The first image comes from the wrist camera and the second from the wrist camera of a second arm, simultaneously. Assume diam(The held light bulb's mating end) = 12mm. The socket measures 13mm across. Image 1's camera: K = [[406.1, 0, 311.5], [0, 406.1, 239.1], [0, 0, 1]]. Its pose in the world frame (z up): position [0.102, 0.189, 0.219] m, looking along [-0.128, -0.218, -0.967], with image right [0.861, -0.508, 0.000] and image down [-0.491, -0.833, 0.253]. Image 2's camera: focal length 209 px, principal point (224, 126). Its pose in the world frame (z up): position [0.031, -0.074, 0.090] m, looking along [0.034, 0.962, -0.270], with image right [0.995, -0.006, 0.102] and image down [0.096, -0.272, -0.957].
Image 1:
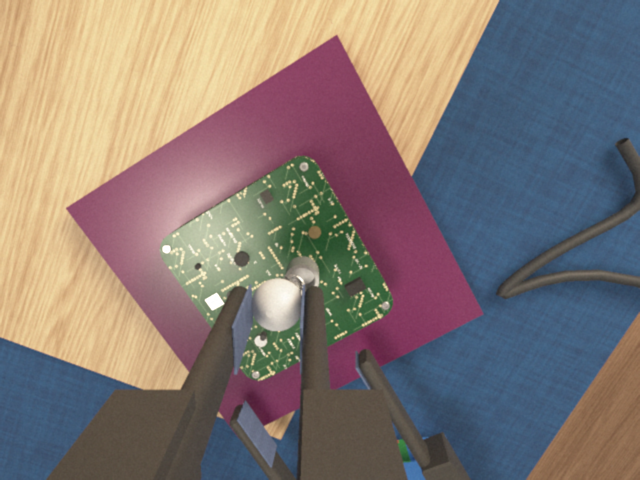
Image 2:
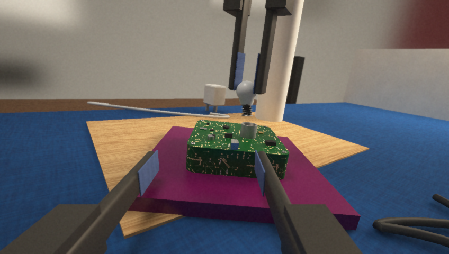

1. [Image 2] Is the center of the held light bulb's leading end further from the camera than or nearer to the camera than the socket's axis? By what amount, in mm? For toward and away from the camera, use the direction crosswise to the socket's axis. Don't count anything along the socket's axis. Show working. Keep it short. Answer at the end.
Image 2: leading end at (247, 116), socket at (249, 124)
Image 1: leading end at (293, 286), socket at (301, 280)
Let g be the gap along the axis, d the offset away from image 2's camera, and s the offset to the right in image 2
s ≈ -3.5 mm
In image 2 it looks 7.8 mm out along the axis: 0.97 g + 0.24 d = 7.8
In image 1 it looks 2.9 mm out along the axis: 0.35 g - 0.84 d - 0.41 s = 2.9
Solving: g = 7.7 mm, d = 1.5 mm
Answer: Further, 1.5 mm

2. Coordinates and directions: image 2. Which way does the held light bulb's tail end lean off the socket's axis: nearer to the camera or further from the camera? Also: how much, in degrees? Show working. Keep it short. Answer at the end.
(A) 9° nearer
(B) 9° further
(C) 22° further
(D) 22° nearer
If it were straight, the held light bulb would be seen about 78° from end-on
It's seen about 87° from end-on
Its tail end leans 87 - 78 = 9° further from the camera, so its leading end points nearer to the camera
Answer: B

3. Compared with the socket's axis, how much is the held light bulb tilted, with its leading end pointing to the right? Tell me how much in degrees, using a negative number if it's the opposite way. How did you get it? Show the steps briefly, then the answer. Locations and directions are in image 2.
Leading end at (247, 116)
30 mm back along its center line: (246, 86)
If it were straight, that would be at (251, 86)
The difference has a component of 4.9 px to the left
At about 1.01 px/mm, that's 4.9 / 1.01 = 4.9 mm
Its tail end leans asin(4.9 / 30) = 9° that way, so its leading end points to the right
Answer: 9

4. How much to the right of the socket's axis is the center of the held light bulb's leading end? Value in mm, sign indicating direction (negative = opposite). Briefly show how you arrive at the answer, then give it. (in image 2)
Leading end at (247, 116), socket at (249, 124)
Gap along the axis ≈ 7.7 mm
Pushed straight in, it lands at (246, 123)
Its miss has a component of 3.4 px to the left
Scale that way ≈ 0.98 px/mm
Offset = 3.4 / 0.98 = 3.5 mm
Answer: -3.5
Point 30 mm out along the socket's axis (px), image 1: (300, 306)
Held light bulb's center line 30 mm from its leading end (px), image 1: (273, 308)
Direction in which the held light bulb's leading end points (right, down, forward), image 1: [0.20, -0.17, 0.96]
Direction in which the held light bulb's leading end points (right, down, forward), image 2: [0.04, 0.99, 0.11]
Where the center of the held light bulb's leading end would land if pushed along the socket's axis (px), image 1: (293, 280)

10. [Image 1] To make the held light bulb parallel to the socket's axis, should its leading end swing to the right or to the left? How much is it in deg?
Left, 12°

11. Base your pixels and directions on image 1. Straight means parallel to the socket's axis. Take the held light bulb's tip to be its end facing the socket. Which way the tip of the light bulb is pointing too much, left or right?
It points too much to the right.
